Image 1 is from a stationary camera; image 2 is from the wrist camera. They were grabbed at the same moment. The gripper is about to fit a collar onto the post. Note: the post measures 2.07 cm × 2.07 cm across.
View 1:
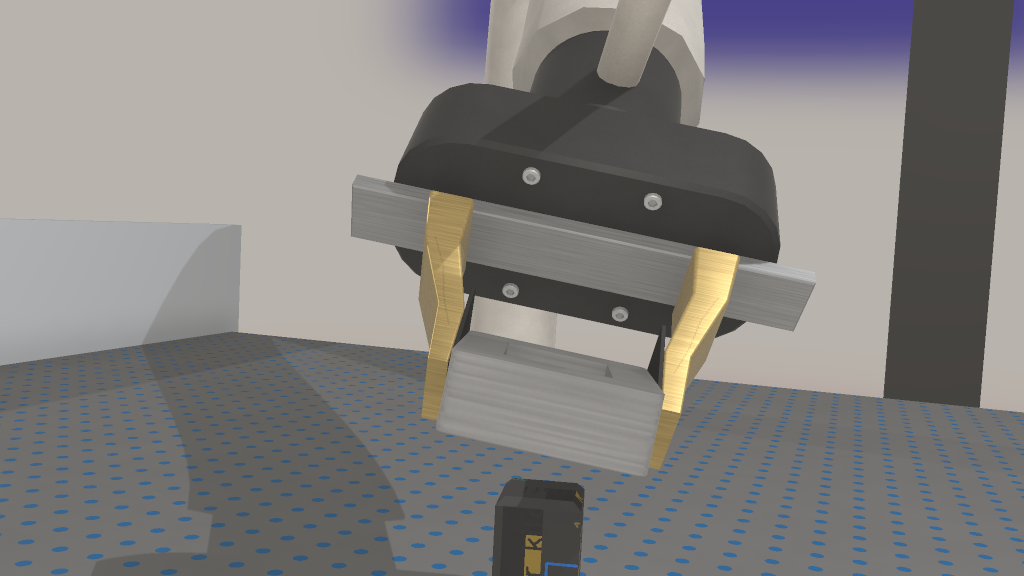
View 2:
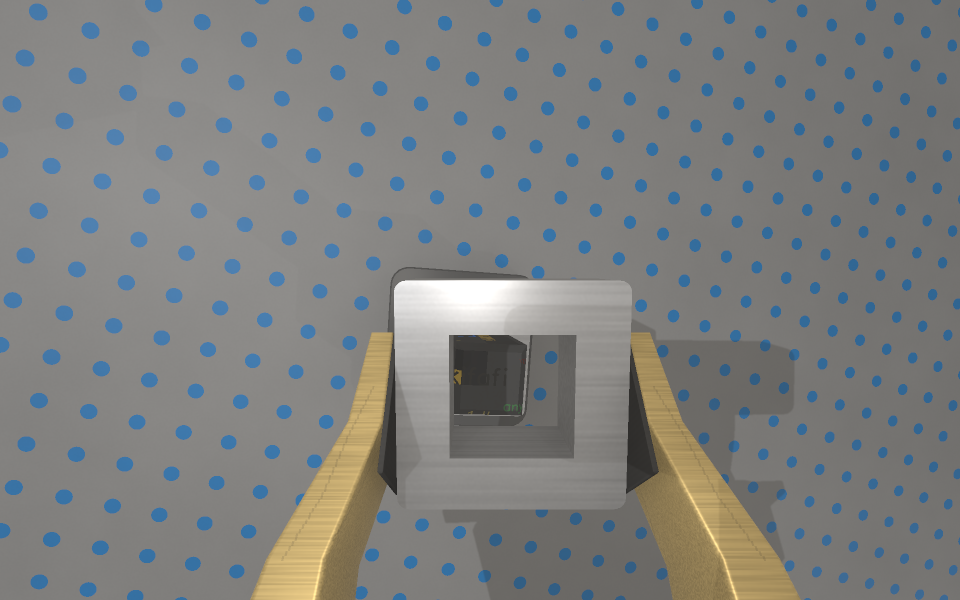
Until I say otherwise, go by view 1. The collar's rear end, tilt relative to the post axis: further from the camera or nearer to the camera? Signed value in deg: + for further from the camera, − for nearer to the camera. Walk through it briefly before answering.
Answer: If it were straight, the collar would be seen about 77° from end-on
It's seen about 79° from end-on
Its rear end leans 79 - 77 = 2° further from the camera, so its leading end points nearer to the camera
So: 2
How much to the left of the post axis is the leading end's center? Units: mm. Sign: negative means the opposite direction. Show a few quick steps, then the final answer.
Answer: Leading end at (542, 433), post at (542, 489)
Gap along the axis ≈ 15.3 mm
Pushed straight on, it lands at (538, 494)
Its miss has a component of 3.0 px to the left
Scale that way ≈ 4.03 px/mm
Offset = 3.0 / 4.03 = 0.7 mm
So: 0.7
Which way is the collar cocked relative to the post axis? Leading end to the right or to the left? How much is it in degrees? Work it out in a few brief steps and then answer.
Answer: Leading end at (542, 433)
10 mm back along its center line: (550, 393)
If it were straight, that would be at (544, 392)
The difference has a component of 6.5 px to the right
At about 4.11 px/mm, that's 6.5 / 4.11 = 1.6 mm
Its rear end leans asin(1.6 / 10) = 9° that way, so its leading end points to the left
So: Left, 9°
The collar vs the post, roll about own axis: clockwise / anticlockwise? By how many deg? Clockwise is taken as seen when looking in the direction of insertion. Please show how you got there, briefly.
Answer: Across its leading end, its midline runs from (446, 412) to (638, 454)
Matched to the post, that would run from (447, 411) to (638, 456)
So it's rolled about 4° anticlockwise
So: Anticlockwise, 4°
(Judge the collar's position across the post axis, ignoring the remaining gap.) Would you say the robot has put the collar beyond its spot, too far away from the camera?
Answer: No
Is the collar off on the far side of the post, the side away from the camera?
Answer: No
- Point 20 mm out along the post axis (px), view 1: (546, 410)
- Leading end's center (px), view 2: (505, 375)
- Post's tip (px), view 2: (491, 380)
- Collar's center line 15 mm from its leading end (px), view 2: (510, 392)
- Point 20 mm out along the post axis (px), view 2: (507, 400)
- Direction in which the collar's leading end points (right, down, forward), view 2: [0.00, -0.08, 1.00]
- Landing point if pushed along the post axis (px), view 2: (493, 363)
